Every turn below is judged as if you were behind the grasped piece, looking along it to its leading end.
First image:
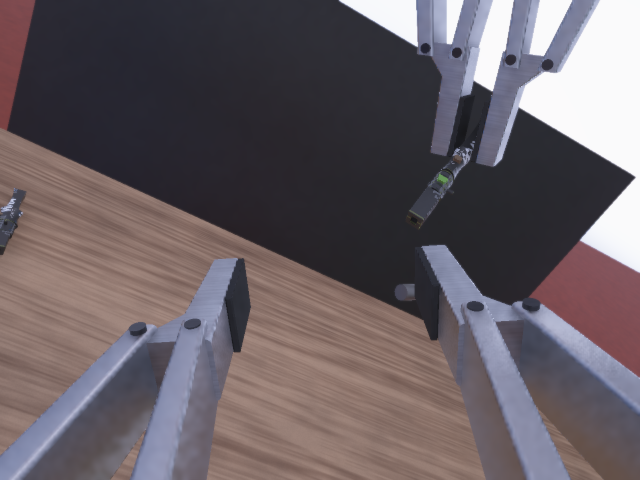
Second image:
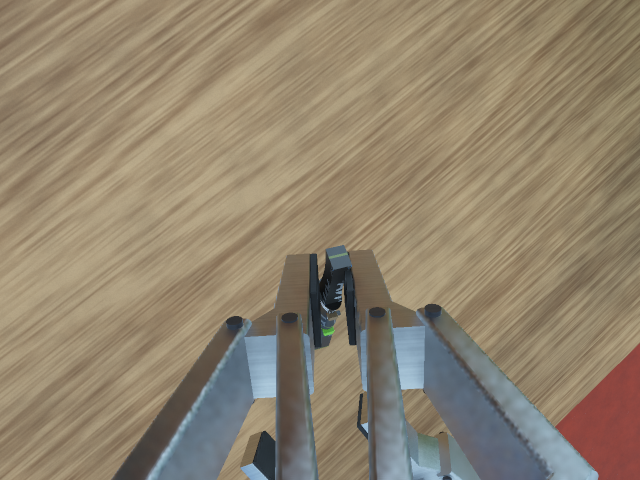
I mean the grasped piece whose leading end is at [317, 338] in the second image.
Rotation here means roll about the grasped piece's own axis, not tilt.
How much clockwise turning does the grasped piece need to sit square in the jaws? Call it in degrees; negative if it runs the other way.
15
